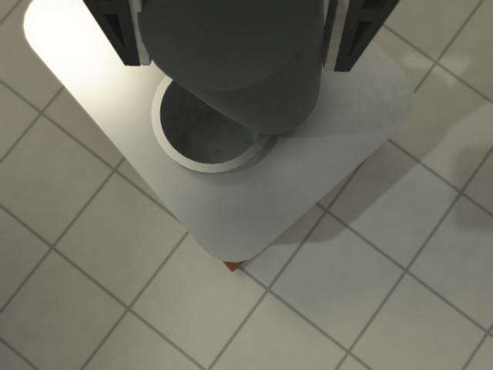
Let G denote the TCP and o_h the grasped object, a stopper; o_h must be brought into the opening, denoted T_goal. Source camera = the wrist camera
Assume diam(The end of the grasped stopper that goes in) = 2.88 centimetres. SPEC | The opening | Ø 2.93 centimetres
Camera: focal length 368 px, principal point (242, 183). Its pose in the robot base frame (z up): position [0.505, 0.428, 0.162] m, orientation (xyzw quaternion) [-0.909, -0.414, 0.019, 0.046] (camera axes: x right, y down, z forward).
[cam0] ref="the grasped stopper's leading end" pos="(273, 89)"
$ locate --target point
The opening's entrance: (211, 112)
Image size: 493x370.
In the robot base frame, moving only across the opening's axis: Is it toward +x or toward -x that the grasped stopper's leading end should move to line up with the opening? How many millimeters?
-x, 7.0 mm
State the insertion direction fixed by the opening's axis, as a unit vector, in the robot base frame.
[0.00, 0.00, -1.00]
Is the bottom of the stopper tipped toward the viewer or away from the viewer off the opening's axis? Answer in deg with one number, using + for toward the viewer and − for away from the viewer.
-1
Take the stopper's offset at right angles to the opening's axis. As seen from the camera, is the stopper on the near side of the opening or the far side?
far
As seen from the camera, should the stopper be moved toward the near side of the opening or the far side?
near
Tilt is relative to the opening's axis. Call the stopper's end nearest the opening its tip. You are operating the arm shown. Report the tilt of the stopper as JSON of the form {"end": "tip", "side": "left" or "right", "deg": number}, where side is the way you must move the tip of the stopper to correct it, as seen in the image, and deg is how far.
{"end": "tip", "side": "left", "deg": 15}
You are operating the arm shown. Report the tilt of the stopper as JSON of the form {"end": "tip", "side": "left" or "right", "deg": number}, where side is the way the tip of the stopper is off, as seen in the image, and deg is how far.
{"end": "tip", "side": "right", "deg": 15}
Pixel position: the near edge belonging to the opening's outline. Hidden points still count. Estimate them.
(210, 163)
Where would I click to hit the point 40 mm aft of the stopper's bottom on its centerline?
(232, 12)
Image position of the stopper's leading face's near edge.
(273, 134)
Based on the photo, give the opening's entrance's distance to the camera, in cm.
10.6 cm
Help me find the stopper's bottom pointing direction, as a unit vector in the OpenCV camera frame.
[0.25, 0.08, 0.96]
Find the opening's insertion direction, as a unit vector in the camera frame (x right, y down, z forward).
[0.00, 0.10, 1.00]
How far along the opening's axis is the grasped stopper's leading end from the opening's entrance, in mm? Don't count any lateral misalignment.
3.3 mm
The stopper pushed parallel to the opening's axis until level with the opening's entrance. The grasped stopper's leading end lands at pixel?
(272, 93)
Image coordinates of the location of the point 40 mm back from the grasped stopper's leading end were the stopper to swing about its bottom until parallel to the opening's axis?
(293, 4)
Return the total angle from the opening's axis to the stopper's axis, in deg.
15°
